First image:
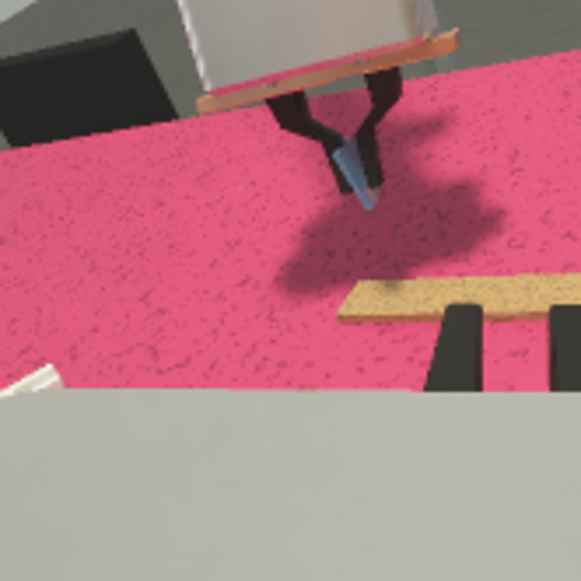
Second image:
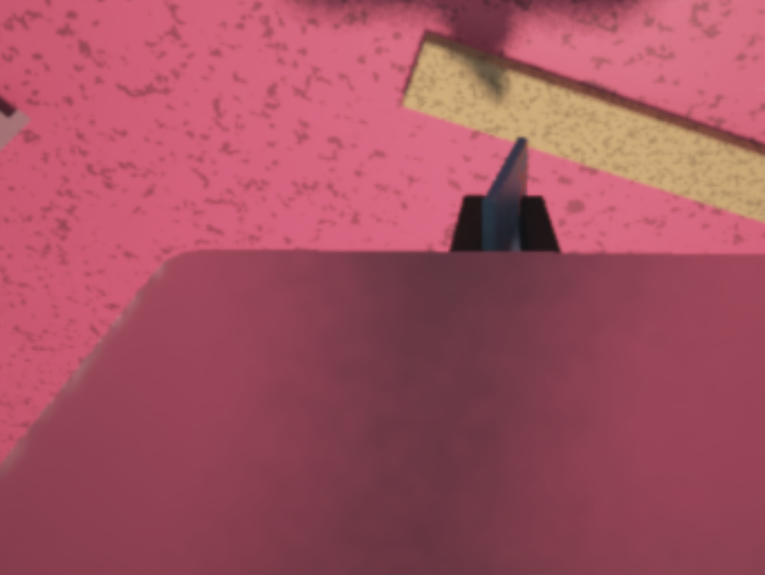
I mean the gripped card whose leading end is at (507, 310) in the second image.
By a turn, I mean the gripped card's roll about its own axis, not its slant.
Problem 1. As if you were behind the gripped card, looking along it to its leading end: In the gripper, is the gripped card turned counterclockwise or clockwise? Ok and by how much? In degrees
Clockwise, 16°

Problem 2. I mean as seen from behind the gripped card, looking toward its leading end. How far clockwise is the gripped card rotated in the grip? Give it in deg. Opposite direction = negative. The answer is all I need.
16

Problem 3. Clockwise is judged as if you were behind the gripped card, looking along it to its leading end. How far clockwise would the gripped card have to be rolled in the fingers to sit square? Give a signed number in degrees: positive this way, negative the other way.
-16

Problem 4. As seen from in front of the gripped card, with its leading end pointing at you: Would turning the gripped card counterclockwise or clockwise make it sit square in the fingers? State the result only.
Clockwise
